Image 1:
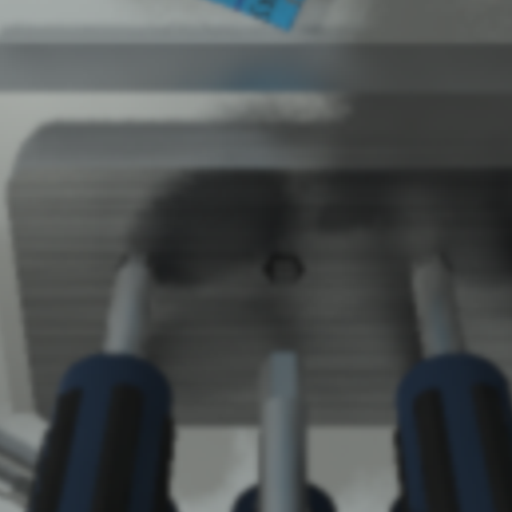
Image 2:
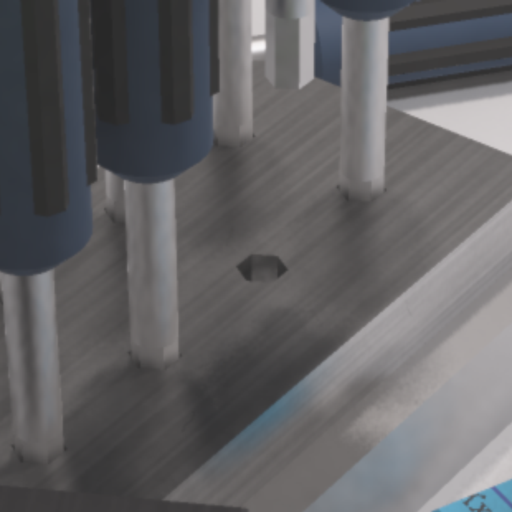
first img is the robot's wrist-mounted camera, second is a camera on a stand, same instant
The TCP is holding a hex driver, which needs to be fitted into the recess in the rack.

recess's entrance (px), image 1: (284, 269)
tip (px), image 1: (283, 365)
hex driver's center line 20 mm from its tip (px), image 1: (282, 468)
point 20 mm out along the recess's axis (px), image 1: (284, 348)
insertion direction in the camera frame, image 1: [0.00, -0.55, 0.83]
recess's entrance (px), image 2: (262, 268)
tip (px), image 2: (289, 79)
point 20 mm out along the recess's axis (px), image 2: (261, 134)
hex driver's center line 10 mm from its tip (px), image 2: (289, 6)
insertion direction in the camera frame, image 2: [-0.01, 0.76, 0.65]
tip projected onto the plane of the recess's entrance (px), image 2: (288, 278)
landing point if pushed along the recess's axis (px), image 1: (283, 246)
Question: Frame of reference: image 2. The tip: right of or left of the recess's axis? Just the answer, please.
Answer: right
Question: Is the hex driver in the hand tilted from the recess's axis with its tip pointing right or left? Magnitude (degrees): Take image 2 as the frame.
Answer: left, 0.2 degrees
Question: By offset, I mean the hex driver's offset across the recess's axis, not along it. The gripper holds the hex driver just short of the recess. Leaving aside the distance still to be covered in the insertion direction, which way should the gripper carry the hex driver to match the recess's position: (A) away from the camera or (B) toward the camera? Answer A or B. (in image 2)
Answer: A
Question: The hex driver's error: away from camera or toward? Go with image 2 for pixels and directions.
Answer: Toward the camera.
